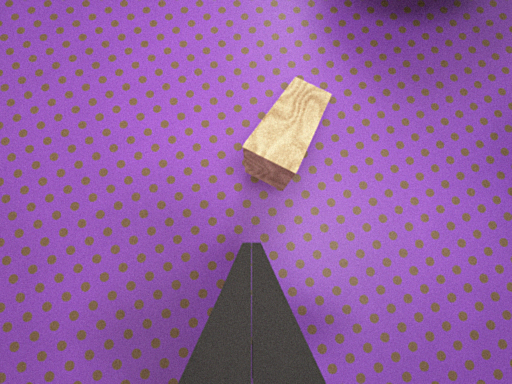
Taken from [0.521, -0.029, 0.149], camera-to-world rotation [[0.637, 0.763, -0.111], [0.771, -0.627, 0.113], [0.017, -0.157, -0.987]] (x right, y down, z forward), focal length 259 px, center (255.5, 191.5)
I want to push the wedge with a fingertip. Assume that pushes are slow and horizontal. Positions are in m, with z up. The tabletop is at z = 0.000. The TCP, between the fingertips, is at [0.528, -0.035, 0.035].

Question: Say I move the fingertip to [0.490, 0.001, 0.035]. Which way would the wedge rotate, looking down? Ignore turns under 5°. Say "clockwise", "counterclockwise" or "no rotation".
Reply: clockwise

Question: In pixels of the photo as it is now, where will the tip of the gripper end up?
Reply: [259, 137]

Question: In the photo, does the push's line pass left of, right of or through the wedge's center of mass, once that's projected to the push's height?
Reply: Left of it
